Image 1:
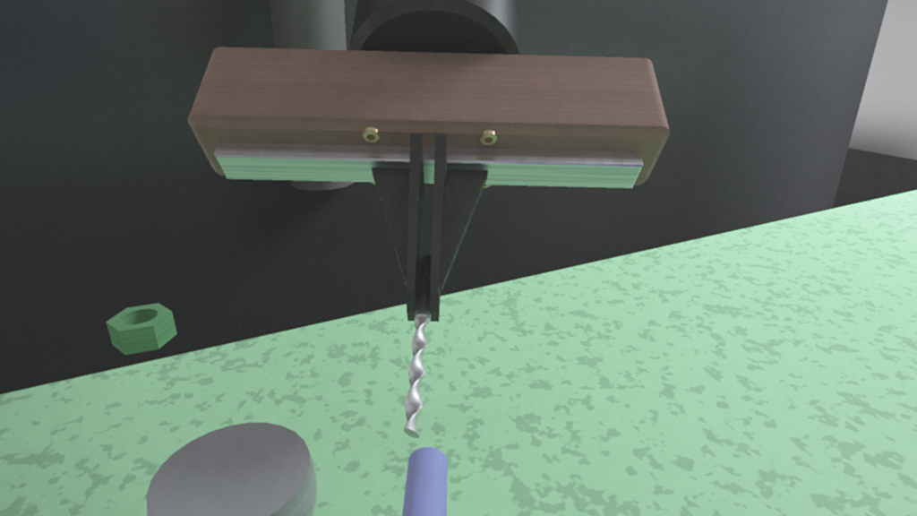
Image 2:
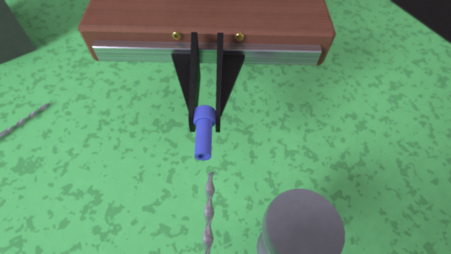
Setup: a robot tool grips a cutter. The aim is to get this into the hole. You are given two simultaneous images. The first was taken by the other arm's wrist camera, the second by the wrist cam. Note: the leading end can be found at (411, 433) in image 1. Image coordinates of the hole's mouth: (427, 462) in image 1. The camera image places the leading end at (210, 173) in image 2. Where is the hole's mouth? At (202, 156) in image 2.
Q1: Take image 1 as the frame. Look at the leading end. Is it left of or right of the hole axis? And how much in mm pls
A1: left, 3.6 mm
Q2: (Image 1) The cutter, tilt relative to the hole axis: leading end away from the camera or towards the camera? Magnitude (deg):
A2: away, 10.9 degrees
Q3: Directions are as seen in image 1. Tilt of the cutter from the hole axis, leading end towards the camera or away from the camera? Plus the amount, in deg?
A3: away, 10.9 degrees
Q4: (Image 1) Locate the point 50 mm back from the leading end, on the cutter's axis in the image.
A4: (425, 286)
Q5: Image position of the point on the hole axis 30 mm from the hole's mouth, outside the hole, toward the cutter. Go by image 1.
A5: (433, 372)
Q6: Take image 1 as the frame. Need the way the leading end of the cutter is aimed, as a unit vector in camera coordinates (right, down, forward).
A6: [0.00, 0.52, -0.85]
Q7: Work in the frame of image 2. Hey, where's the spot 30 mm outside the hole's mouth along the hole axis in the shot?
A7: (199, 231)
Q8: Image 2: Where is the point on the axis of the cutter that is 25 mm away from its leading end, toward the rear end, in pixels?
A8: (208, 235)
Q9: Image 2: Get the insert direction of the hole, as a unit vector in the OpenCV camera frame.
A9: [0.00, -0.84, 0.54]
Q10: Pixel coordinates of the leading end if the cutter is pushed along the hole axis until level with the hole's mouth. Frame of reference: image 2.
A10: (211, 156)
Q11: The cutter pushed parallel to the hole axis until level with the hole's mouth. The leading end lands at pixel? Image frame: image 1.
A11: (408, 461)
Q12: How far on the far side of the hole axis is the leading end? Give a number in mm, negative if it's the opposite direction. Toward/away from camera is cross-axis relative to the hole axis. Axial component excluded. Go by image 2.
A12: -0.5
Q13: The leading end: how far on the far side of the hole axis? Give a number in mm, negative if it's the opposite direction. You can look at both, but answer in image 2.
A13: -0.5
